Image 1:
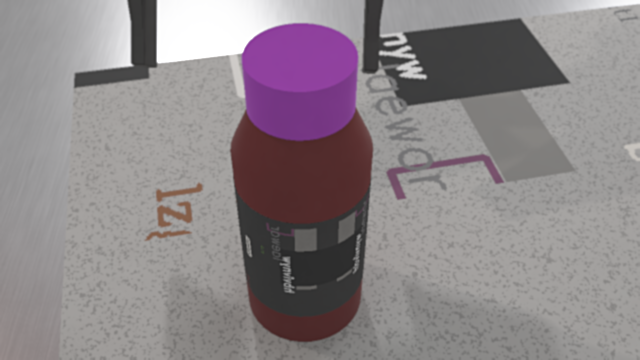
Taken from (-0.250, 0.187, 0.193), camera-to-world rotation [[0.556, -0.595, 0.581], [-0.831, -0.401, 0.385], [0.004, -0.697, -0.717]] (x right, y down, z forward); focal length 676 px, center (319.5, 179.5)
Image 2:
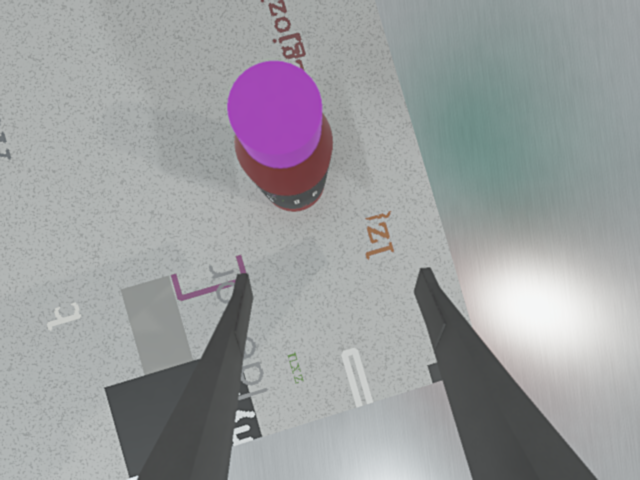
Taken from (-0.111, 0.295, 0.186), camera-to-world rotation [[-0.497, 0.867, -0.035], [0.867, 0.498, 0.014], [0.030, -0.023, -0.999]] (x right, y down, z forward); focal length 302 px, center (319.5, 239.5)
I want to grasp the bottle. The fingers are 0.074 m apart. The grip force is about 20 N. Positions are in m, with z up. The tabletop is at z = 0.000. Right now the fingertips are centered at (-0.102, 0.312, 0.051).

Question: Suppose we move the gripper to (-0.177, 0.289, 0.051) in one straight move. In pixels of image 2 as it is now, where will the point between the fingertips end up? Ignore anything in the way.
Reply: (371, 114)

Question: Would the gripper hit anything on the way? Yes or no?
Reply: Yes
